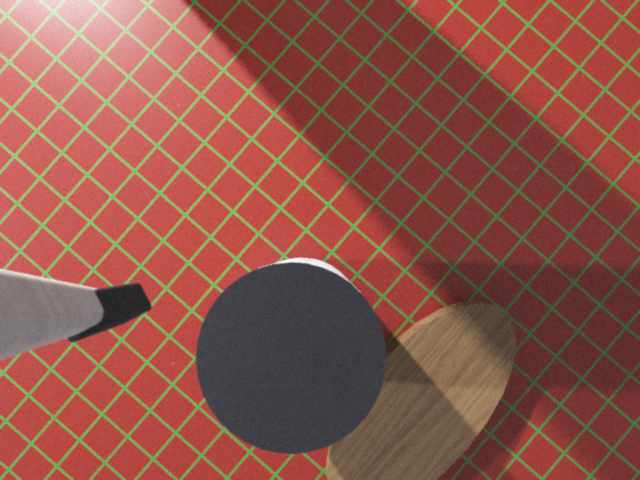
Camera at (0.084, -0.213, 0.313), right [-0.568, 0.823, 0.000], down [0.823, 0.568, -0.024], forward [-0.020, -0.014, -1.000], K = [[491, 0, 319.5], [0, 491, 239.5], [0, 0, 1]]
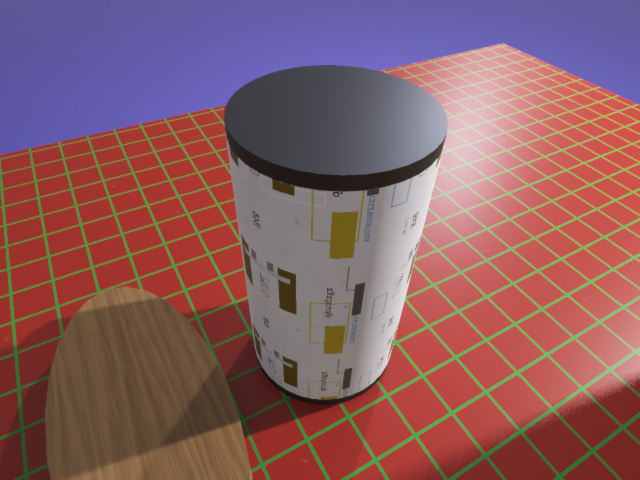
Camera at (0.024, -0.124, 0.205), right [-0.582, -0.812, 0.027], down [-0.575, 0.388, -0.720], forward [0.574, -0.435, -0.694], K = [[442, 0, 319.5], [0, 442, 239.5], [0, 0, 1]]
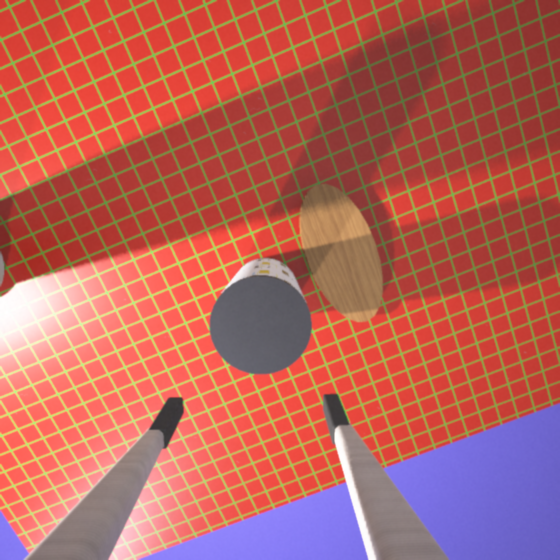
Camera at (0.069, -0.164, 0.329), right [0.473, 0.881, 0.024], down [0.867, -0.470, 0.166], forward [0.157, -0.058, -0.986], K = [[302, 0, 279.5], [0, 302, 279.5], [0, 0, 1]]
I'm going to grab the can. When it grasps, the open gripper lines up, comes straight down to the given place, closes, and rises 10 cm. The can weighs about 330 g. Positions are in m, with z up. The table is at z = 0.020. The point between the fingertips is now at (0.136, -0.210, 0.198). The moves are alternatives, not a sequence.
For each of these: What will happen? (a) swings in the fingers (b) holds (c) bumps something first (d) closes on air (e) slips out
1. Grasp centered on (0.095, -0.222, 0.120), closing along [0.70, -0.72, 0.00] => e
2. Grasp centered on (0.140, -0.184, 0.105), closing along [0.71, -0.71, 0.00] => e
